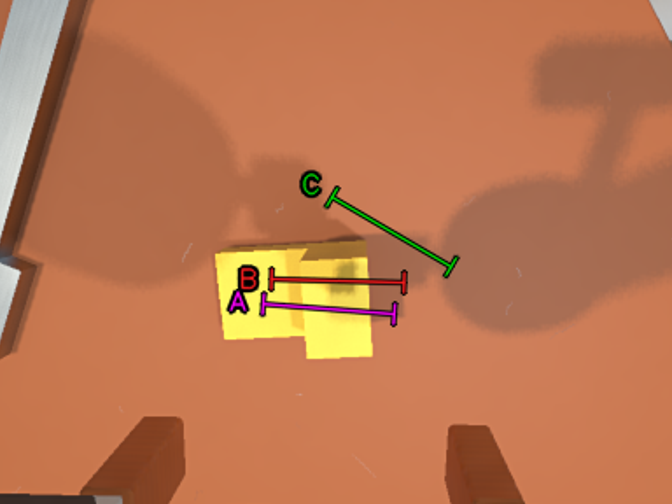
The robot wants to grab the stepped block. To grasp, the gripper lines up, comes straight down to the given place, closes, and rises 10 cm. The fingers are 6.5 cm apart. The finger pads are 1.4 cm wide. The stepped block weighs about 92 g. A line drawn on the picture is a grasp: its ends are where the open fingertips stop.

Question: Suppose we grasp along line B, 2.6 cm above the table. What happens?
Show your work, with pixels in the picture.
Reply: Open fingertips: (271, 279) and (404, 282)
Way in: clear.
The fingers overlap it by 2.4 cm from their tips.
Width at the pads: 3.0 cm
Once gripped, the pads press on it about 5° from head-on.
Weight: about 92 g
Center of mass: (313, 293), 1.5 cm horizontally from the middle of where it's gripped
The pads can hold that.
Answer: It's held firmly, and lifts cleanly.
